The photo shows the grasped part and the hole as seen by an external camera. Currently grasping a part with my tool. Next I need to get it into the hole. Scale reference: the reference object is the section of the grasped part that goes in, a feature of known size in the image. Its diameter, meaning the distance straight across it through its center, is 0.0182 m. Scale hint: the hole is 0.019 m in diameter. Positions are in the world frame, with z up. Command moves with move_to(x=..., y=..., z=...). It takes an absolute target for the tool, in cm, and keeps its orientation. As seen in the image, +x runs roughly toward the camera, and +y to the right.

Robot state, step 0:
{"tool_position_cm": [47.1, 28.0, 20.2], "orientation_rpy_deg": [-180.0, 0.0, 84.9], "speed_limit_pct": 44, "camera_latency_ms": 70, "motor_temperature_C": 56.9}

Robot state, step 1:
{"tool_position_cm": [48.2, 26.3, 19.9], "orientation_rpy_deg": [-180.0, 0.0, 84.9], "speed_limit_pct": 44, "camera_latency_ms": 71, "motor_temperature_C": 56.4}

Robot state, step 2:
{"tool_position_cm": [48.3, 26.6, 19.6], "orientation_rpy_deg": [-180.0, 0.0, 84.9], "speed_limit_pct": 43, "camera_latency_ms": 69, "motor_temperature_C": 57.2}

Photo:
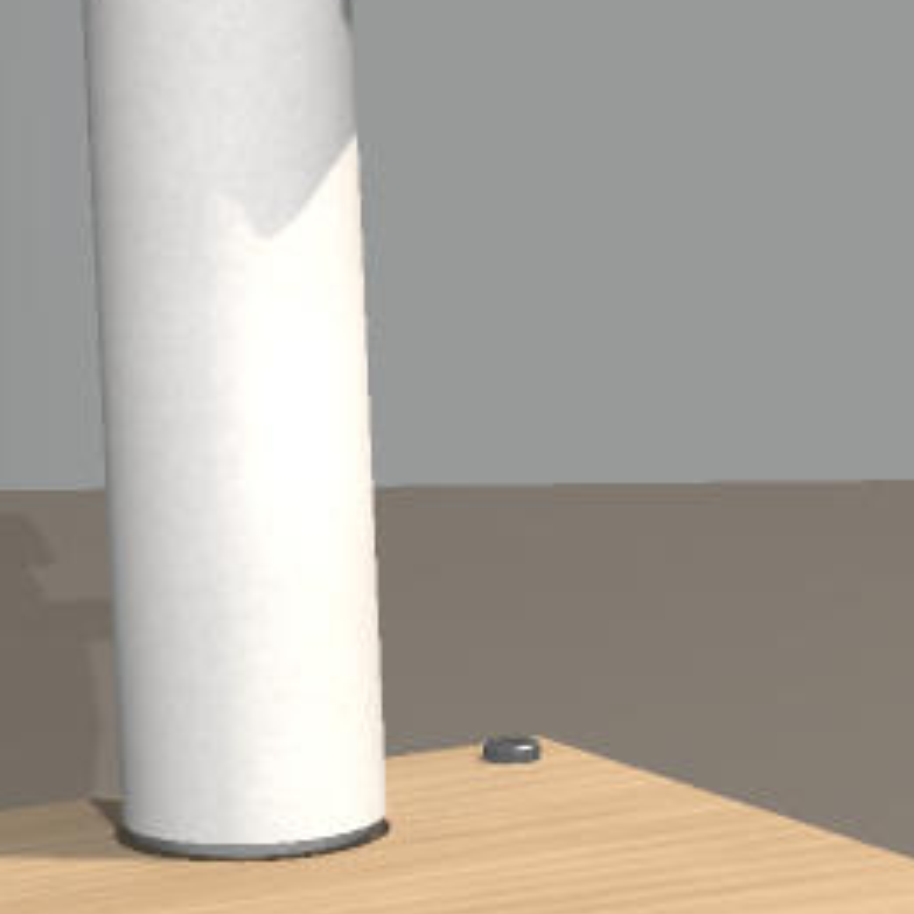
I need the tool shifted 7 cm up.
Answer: move_to(x=48.3, y=26.6, z=26.6)
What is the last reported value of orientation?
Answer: [-180.0, 0.0, 84.9]
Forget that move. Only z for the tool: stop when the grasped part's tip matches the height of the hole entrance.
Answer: move_to(x=48.3, y=26.6, z=19.6)
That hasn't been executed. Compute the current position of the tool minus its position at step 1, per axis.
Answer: [0.1, 0.3, -0.3]
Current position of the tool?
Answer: [48.3, 26.6, 19.6]
